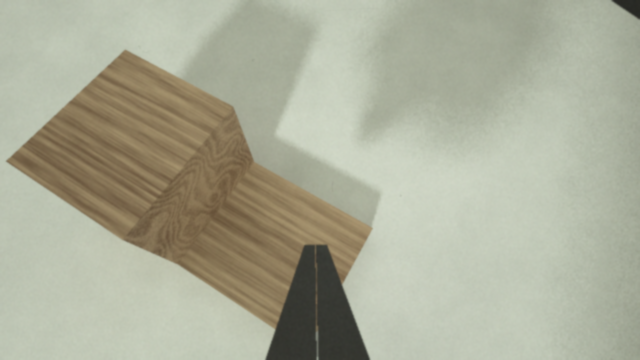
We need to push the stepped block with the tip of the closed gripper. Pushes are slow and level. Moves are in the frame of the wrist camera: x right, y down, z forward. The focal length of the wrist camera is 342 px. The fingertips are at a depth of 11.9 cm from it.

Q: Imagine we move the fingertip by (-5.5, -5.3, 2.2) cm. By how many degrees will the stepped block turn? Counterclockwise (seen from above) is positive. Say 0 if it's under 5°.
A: 23

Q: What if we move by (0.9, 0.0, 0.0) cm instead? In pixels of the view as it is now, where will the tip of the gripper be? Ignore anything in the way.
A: (342, 252)
